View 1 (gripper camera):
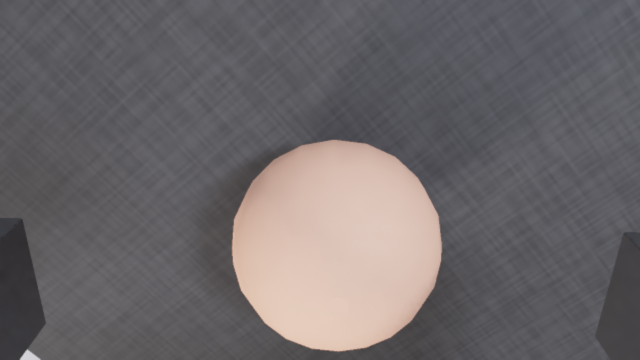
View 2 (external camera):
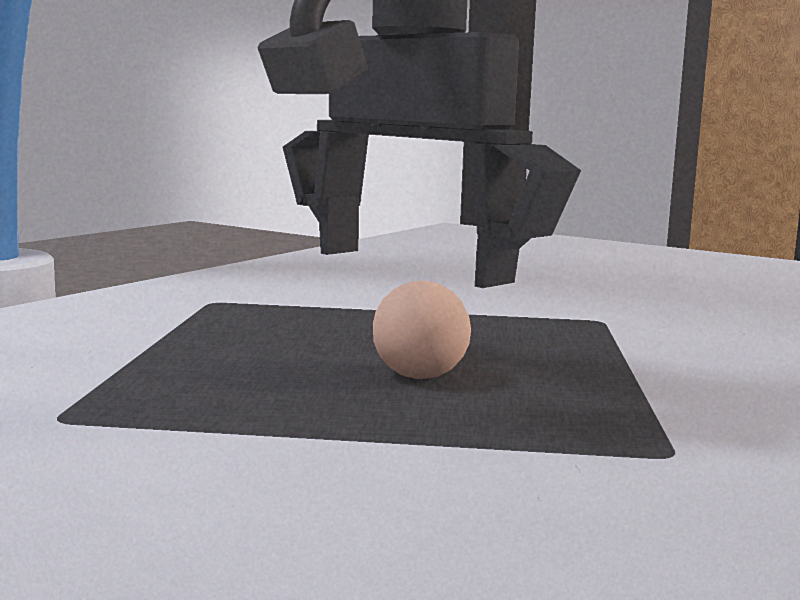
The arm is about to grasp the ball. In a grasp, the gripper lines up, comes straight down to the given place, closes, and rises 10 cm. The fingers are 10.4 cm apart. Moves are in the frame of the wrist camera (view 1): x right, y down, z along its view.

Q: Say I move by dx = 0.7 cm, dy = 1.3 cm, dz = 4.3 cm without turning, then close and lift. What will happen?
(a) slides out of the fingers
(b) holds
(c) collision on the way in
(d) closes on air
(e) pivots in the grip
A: b

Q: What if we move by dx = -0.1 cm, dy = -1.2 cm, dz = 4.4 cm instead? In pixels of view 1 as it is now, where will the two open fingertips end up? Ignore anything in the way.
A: (118, 197) and (519, 206)

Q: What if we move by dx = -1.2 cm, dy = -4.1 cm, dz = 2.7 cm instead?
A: (41, 76) and (495, 86)
